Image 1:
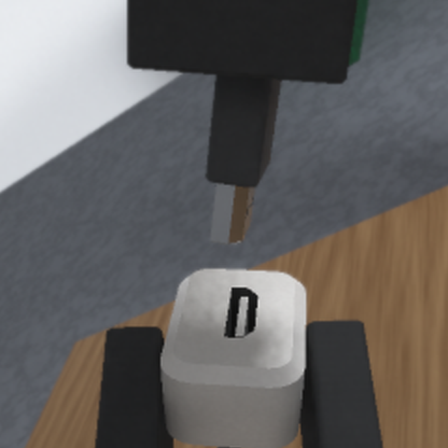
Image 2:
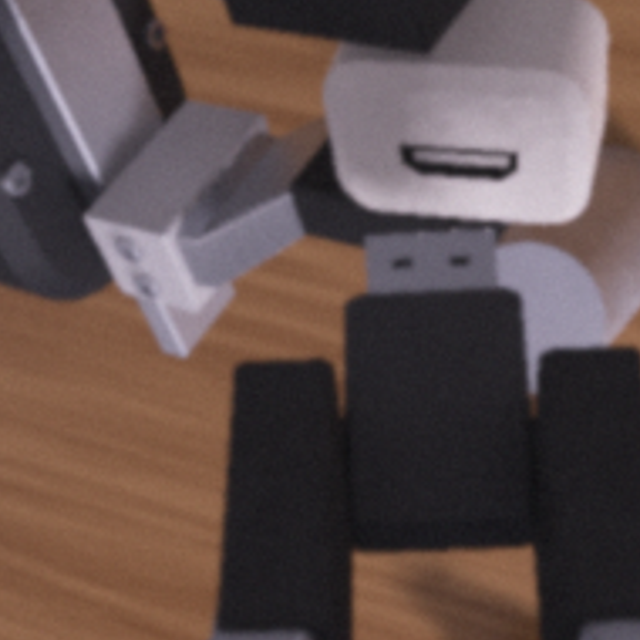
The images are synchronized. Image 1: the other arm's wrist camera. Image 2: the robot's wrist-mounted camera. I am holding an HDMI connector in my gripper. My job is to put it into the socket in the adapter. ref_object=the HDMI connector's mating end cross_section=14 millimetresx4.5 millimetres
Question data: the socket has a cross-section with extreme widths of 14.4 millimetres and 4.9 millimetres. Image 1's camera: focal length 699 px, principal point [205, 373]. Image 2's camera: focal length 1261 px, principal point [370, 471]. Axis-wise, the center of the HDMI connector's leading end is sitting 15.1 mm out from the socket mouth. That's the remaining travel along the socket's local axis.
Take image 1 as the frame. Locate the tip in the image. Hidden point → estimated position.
[231, 231]
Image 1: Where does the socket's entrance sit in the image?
[242, 311]
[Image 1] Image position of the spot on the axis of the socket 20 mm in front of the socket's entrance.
[244, 203]
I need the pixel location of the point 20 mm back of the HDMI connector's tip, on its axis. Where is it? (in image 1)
[248, 94]
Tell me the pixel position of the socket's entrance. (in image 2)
[459, 163]
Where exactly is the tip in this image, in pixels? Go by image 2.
[430, 244]
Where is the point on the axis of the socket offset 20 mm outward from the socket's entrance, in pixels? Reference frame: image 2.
[422, 288]
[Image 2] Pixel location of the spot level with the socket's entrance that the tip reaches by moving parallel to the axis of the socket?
[457, 151]
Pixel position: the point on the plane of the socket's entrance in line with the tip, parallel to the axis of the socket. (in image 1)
[231, 311]
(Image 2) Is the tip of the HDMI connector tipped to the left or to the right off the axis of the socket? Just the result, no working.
Left
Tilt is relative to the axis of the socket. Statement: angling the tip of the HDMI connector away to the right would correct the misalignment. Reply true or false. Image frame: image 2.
true
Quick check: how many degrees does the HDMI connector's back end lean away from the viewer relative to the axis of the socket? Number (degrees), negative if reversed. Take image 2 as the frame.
1
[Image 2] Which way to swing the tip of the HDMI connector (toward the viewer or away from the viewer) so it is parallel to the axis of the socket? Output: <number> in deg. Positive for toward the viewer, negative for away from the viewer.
-1
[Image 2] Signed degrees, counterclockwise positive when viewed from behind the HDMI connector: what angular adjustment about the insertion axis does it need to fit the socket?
+4
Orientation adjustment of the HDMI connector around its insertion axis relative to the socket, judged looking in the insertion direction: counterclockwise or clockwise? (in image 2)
counterclockwise
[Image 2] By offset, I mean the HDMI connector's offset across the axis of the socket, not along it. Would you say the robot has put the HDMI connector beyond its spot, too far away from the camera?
No
